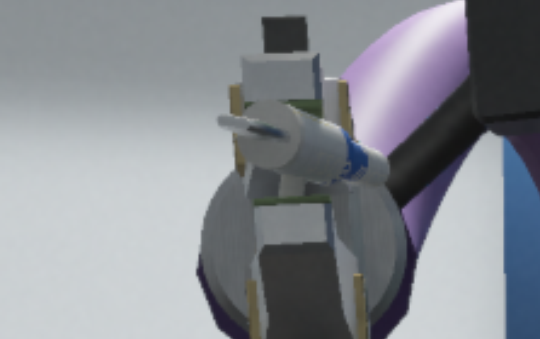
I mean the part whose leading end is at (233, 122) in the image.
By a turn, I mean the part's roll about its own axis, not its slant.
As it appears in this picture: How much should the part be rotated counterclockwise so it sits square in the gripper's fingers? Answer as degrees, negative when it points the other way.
16

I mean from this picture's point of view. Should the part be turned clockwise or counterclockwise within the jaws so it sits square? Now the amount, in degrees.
counterclockwise, 16°

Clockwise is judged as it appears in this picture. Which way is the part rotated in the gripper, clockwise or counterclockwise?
clockwise

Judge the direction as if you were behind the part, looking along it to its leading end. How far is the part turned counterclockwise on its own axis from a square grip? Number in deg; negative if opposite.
16
